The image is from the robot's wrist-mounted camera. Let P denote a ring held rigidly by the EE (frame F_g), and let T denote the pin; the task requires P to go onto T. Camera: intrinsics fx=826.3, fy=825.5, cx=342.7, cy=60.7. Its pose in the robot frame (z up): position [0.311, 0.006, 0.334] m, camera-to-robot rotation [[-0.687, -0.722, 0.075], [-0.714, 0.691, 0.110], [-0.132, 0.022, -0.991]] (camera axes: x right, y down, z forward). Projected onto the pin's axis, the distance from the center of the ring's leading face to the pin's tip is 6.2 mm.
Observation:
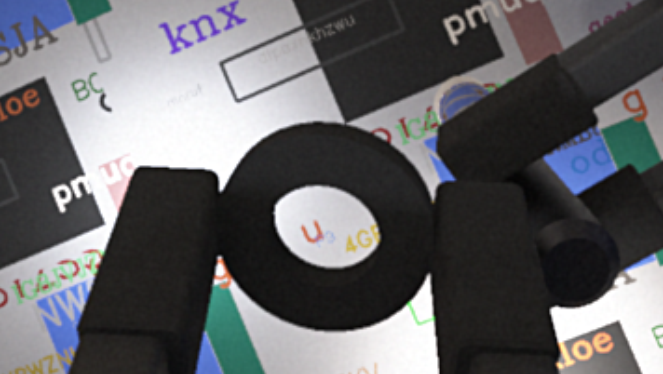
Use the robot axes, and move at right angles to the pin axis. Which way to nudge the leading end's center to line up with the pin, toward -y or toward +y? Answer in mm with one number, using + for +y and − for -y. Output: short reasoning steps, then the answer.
Move to the right ≈ 28.1 mm, along [-0.41, -0.91, -0.08]
Move further from the camera ≈ 20.0 mm, along [-0.89, 0.42, -0.17]
y: 28.1 × -0.91 + 20.0 × 0.42 = -17.2 mm
=> -17.2
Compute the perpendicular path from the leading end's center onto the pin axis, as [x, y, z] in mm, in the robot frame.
[-29.4, -17.2, -5.6]
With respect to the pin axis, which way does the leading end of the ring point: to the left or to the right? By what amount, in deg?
11° right
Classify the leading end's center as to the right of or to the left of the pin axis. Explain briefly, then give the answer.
Leading end at x=328, y=219, pin at x=575, y=270
Gap along the axis ≈ 6.2 mm
Pushed straight on, it lands at x=329, y=203
Its miss has a component of 209.9 px to the left
Scale that way ≈ 7.46 px/mm
Offset = 209.9 / 7.46 = 28.1 mm
=> Left
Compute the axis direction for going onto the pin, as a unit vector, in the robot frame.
[0.19, 0.00, -0.98]
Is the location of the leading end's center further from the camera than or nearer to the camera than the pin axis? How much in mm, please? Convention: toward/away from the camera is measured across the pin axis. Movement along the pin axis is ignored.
20.0 mm nearer
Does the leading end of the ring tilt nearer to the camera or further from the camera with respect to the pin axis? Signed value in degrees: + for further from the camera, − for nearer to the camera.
-6
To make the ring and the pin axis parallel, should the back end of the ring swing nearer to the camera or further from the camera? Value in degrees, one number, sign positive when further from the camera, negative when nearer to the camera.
-6
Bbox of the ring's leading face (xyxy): [224, 120, 436, 310]
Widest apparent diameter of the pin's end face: 69 px
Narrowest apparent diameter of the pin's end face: 64 px
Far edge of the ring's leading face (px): x=366, y=308
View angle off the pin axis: 27°
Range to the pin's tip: 11.9 cm
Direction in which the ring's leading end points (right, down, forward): [0.15, -0.32, 0.94]
